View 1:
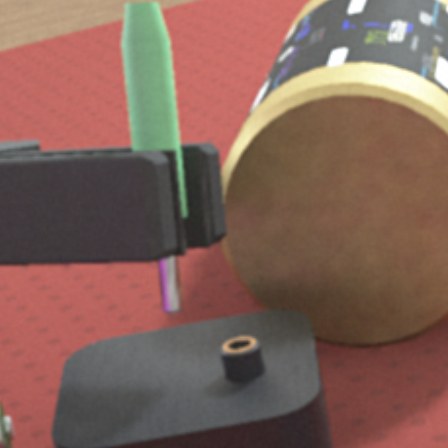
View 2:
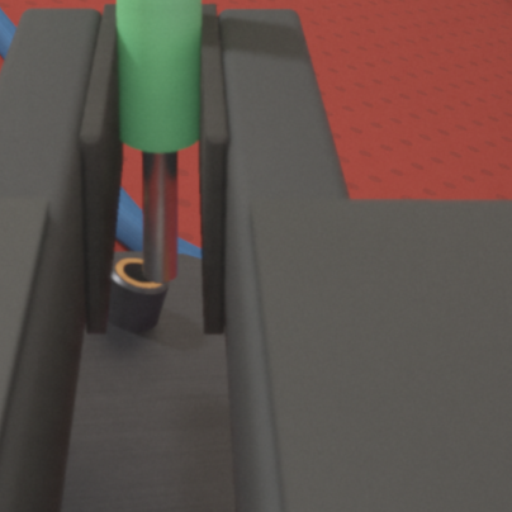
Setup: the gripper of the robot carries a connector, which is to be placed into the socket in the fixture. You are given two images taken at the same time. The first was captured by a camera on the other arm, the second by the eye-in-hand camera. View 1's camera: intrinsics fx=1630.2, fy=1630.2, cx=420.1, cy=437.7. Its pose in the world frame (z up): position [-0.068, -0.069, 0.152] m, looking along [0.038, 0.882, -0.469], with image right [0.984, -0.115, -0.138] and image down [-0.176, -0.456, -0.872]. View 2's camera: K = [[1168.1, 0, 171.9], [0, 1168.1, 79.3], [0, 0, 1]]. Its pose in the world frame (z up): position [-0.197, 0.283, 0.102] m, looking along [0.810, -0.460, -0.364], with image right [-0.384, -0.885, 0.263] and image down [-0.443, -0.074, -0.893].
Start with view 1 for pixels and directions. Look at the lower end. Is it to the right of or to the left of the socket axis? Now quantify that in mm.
Left, 10.9 mm

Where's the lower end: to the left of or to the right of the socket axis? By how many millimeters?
Left, 10.9 mm

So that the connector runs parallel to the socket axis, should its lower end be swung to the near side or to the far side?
Far side

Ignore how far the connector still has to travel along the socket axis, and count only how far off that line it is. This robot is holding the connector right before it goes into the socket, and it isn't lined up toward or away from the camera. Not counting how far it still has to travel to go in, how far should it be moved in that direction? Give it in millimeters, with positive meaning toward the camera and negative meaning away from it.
+5.0 mm

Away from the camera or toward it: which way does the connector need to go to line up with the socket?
toward

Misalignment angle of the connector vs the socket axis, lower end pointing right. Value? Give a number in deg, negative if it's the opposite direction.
-7

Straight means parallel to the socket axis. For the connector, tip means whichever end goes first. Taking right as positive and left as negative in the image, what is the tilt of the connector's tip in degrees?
-7°
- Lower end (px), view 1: (173, 312)
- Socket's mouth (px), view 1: (239, 344)
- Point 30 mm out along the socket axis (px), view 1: (208, 196)
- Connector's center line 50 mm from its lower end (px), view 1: (145, 42)
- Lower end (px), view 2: (160, 277)
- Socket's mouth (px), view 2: (140, 272)
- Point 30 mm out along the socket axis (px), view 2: (205, 58)
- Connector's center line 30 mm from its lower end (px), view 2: (159, 30)
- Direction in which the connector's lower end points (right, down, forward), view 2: [0.00, 0.92, 0.38]
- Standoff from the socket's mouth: 7.2 mm
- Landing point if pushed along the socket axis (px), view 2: (144, 329)
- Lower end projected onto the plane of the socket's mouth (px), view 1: (181, 346)

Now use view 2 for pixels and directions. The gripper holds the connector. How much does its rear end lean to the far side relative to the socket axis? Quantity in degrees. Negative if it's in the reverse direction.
-3
